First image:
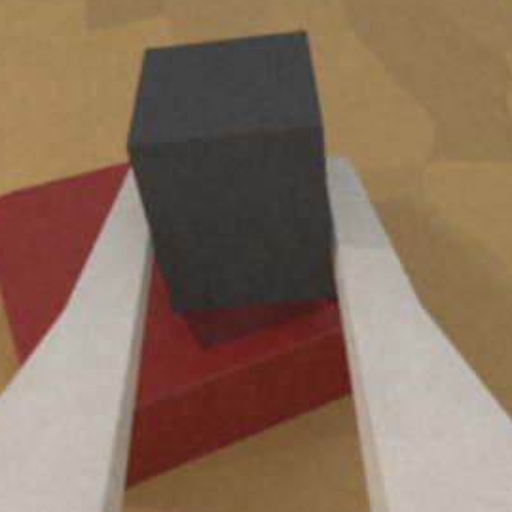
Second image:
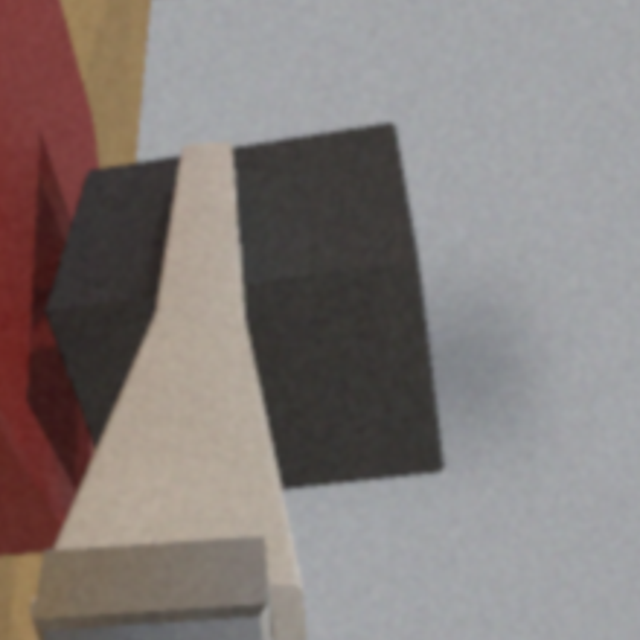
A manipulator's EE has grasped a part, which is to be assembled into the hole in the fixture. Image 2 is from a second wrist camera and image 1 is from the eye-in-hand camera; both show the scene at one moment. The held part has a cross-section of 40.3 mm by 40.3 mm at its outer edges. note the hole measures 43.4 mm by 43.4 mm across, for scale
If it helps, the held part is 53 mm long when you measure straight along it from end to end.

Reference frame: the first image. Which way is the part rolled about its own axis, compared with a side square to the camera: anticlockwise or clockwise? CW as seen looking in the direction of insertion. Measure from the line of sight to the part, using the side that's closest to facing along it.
clockwise

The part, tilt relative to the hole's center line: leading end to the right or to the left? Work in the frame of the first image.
right

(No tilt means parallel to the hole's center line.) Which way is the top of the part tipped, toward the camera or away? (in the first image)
toward

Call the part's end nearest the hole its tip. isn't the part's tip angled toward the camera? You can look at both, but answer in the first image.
no

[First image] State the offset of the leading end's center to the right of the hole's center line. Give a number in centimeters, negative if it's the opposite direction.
0.06

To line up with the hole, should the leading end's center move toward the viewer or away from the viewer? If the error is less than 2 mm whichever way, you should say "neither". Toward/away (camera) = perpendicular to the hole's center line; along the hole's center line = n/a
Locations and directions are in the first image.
neither

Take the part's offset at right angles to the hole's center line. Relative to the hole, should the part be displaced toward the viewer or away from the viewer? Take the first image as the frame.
Away from the viewer

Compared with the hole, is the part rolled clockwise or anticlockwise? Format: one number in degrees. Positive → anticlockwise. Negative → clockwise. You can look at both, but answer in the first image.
-24.6

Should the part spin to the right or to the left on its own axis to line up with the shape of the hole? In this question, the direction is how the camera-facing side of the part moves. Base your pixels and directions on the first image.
right

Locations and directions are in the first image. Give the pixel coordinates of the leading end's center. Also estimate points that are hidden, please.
(251, 249)

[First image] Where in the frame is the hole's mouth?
(249, 262)

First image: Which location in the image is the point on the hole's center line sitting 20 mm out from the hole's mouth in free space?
(249, 204)

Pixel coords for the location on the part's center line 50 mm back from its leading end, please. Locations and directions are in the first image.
(225, 91)

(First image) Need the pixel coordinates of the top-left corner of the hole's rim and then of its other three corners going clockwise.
(148, 238), (282, 198), (359, 288), (207, 344)

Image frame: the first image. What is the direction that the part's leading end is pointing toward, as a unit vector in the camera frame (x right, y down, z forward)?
[0.12, 0.78, 0.62]

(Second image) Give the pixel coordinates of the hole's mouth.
(65, 330)

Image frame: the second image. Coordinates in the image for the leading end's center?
(99, 334)

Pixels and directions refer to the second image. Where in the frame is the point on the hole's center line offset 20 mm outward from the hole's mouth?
(184, 321)

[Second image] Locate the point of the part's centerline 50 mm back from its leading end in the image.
(401, 294)

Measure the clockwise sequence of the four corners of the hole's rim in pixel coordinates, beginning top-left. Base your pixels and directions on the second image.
(42, 147), (90, 284), (86, 499), (30, 394)

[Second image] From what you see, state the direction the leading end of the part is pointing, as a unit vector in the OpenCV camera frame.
[-0.98, 0.14, 0.15]

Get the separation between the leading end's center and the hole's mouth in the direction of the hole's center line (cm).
0.58 cm

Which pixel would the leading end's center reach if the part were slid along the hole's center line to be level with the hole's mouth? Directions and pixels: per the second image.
(65, 337)

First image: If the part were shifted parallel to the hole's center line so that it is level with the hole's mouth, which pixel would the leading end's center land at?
(251, 265)

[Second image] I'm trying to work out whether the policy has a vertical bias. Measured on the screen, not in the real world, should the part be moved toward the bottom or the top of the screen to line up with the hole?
Top

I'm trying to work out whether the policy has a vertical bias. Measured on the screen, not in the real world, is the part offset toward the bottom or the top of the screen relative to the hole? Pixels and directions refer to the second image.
Bottom
